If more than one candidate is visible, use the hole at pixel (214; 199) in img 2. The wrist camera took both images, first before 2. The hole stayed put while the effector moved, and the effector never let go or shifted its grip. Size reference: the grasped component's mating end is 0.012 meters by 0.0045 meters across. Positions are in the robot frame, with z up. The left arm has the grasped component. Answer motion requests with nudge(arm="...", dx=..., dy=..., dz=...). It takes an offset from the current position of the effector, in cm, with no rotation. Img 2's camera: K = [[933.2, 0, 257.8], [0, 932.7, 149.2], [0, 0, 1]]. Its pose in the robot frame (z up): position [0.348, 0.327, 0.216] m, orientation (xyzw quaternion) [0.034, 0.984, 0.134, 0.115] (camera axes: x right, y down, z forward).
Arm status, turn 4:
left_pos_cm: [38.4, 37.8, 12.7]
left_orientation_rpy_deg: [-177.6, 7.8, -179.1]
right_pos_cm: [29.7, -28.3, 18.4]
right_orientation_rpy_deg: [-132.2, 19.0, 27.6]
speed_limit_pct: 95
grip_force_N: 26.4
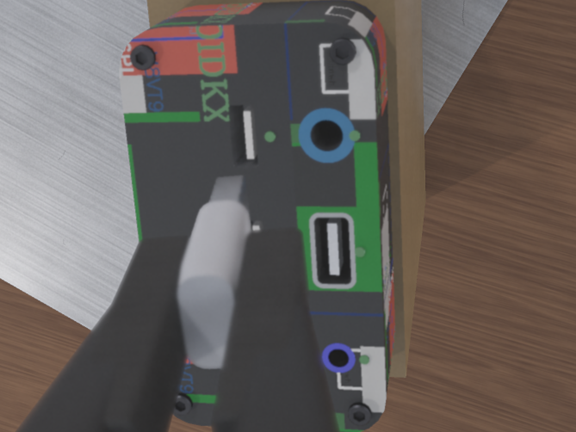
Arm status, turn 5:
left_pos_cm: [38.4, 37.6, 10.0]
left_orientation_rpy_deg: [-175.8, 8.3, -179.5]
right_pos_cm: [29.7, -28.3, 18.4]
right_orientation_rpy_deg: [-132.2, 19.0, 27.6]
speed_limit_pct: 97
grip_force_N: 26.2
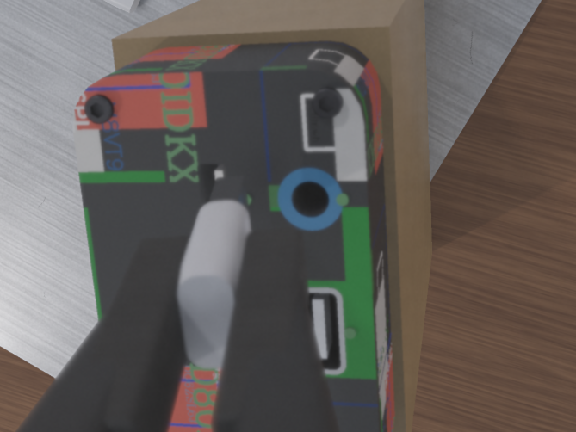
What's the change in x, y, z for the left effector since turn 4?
[0.0, -0.2, -2.7]
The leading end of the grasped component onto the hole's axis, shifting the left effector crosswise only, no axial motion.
nudge(arm="left", dx=0.6, dy=0.1, dz=0.0)
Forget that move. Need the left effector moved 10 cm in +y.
nudge(arm="left", dx=0.0, dy=10.0, dz=0.0)
